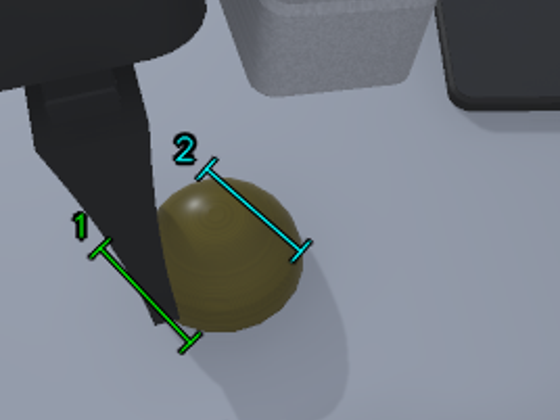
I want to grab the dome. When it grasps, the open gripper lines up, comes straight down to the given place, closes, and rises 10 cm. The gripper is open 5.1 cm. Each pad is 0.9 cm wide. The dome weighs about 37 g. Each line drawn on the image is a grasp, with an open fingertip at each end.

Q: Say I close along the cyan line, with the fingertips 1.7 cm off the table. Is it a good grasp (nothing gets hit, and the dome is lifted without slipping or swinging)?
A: No.
